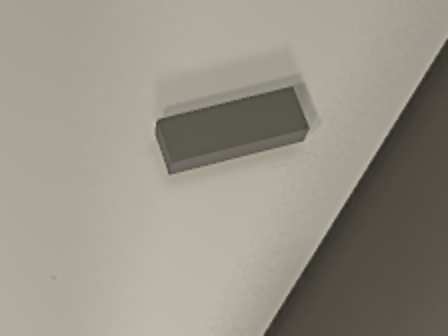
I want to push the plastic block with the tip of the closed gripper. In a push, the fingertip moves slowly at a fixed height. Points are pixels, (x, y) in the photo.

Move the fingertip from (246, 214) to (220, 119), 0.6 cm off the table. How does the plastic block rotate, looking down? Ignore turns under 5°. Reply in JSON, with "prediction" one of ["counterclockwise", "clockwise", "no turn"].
{"prediction": "clockwise"}
